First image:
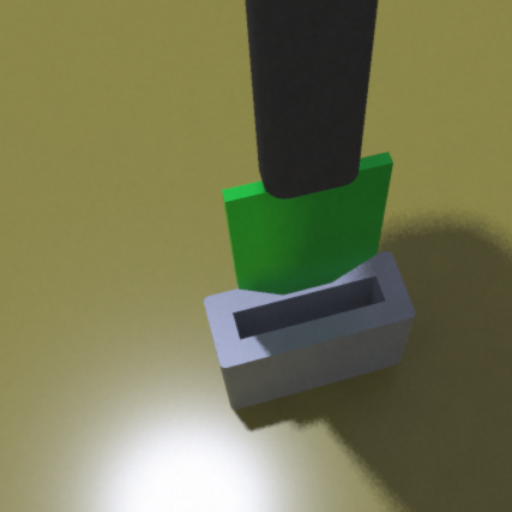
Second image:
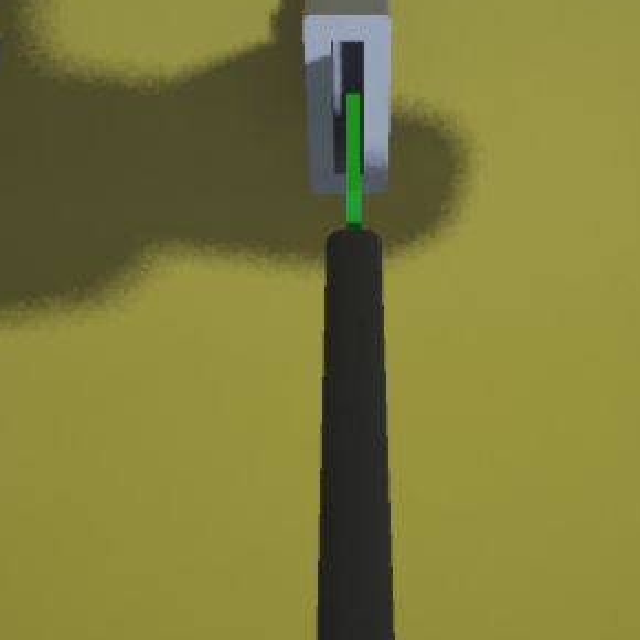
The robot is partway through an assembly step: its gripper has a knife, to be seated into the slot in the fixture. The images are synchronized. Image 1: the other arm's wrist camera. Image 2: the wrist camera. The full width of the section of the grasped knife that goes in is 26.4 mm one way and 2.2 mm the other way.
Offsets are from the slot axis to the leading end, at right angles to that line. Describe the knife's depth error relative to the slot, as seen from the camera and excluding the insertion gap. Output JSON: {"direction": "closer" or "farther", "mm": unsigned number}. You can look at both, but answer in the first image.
{"direction": "farther", "mm": 0.8}

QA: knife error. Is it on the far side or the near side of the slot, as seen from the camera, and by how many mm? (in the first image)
Far side, 0.8 mm

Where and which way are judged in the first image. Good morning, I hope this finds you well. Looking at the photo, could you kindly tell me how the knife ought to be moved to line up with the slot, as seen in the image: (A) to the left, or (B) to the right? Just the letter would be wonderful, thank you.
B

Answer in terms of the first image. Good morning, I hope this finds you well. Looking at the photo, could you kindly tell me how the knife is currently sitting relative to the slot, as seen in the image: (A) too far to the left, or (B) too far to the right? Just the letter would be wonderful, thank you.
A
